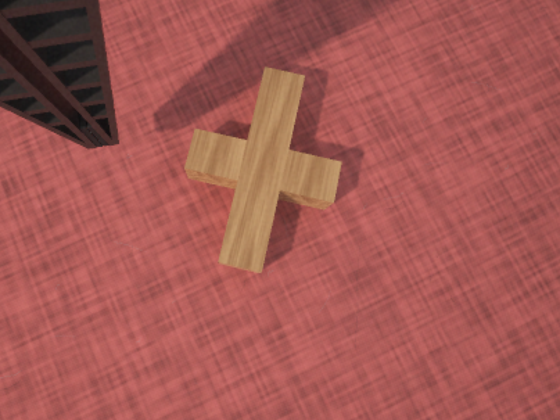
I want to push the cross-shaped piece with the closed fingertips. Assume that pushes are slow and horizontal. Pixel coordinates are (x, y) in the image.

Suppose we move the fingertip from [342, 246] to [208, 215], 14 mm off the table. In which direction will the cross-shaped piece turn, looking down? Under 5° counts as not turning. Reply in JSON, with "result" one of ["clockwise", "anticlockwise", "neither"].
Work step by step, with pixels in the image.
In the image, it goes mostly left.
The center of mass is at [261, 170].
The push's line passes below the center of mass.
Pushing left, below the center of mass, turns it clockwise.
Answer: {"result": "clockwise"}
